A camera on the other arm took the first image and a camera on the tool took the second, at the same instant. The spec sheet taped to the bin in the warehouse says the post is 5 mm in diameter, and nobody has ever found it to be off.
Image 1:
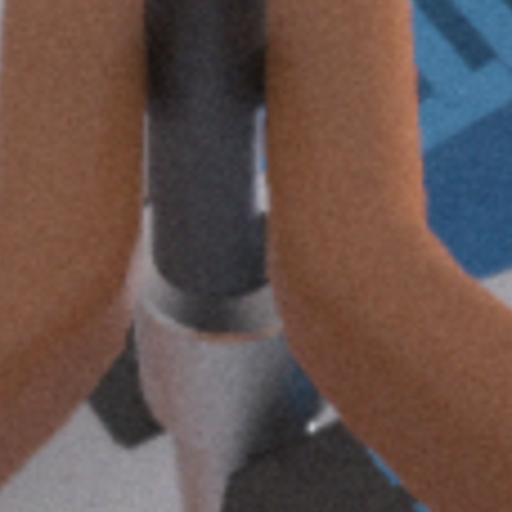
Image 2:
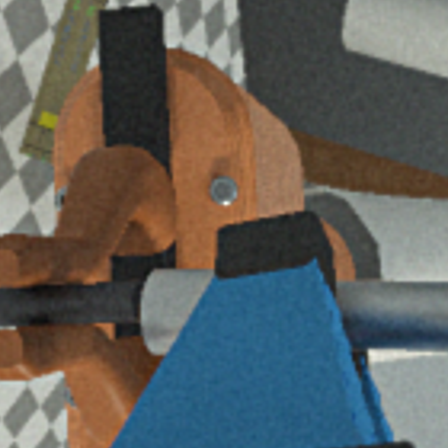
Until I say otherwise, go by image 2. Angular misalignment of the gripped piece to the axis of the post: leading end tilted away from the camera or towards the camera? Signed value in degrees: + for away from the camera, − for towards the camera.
-5
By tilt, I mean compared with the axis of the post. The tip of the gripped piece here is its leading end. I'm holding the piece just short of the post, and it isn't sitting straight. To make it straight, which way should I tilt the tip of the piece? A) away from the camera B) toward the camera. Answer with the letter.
A
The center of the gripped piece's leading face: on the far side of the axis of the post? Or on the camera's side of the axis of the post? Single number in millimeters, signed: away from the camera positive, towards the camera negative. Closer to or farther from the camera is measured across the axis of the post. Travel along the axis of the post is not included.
-1
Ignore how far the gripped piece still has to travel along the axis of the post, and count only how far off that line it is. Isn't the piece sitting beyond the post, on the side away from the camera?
No
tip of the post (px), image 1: (204, 248)
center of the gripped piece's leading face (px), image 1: (230, 250)
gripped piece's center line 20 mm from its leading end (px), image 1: (245, 457)
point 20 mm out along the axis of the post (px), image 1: (203, 433)
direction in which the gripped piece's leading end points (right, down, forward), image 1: [-0.06, -0.62, -0.78]
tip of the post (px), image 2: (142, 301)
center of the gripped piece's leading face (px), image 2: (157, 311)
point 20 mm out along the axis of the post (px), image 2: (301, 295)
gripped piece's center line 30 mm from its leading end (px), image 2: (417, 316)
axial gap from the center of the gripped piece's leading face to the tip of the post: 3 mm
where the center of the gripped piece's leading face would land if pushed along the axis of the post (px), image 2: (137, 312)
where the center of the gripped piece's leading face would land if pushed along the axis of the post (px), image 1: (230, 222)
